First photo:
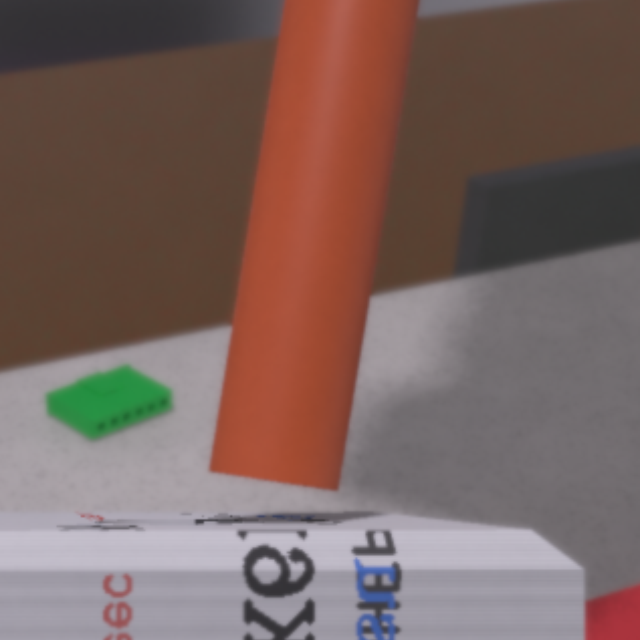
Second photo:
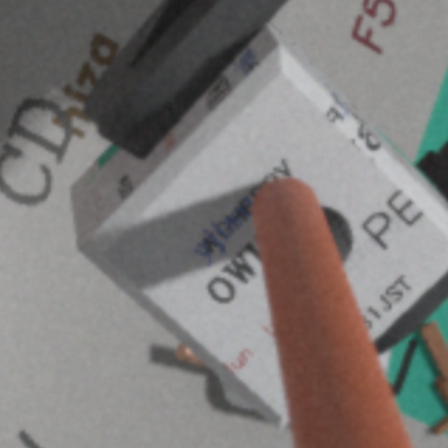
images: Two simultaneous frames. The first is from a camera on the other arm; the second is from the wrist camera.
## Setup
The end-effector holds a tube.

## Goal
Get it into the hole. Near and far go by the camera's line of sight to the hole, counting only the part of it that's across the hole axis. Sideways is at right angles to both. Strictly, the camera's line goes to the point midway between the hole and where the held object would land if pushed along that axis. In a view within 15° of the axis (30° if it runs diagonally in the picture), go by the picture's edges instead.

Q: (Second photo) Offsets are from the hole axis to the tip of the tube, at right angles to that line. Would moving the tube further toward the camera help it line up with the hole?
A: No
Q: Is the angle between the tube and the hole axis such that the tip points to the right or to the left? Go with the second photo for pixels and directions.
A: right
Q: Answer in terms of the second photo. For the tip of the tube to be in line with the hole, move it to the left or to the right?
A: right
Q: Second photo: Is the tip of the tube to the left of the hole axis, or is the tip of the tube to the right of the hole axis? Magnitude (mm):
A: 1.4 mm left
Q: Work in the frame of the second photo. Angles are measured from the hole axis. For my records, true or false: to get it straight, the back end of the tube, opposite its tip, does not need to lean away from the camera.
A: False
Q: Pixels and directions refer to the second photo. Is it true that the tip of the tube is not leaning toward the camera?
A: Yes
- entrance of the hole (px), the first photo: (168, 521)
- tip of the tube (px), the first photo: (272, 481)
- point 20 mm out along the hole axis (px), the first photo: (169, 184)
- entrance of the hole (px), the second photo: (315, 242)
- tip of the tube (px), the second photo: (285, 210)
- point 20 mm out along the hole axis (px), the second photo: (346, 302)
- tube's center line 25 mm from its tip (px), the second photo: (298, 256)
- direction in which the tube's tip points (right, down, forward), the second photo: [0.01, -0.28, 0.96]
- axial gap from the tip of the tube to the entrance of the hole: 2.4 mm
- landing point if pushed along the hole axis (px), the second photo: (282, 204)
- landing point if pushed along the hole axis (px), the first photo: (272, 521)
